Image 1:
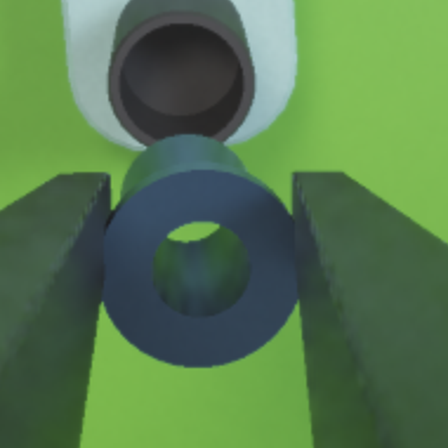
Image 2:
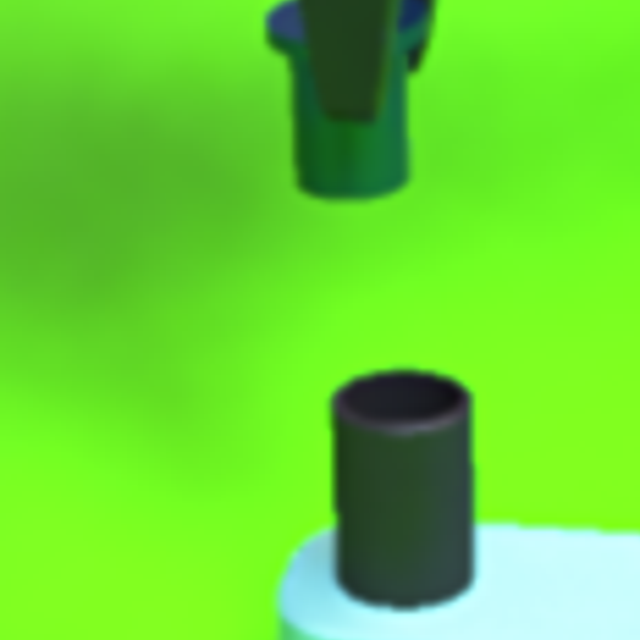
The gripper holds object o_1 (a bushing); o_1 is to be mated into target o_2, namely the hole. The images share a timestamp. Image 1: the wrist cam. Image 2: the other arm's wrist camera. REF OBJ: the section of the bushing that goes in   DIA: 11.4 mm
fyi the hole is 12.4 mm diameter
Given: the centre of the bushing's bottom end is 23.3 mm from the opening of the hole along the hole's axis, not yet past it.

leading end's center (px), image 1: (187, 199)
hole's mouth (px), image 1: (181, 84)
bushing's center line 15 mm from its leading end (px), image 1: (199, 261)
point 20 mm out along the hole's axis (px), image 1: (183, 137)
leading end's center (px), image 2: (352, 178)
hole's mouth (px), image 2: (401, 396)
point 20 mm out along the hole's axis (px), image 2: (398, 212)
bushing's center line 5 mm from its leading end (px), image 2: (350, 130)
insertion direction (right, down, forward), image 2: [0.05, 0.89, 0.44]
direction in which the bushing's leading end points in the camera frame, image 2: [0.07, 0.87, 0.49]
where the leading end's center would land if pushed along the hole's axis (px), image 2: (358, 393)
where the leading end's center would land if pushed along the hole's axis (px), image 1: (184, 128)
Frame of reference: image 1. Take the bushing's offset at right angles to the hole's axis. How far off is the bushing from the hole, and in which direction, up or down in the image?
4.5 mm down
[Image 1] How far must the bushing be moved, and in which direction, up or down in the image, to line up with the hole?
4.5 mm up
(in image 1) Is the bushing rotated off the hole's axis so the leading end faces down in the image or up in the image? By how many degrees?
0°
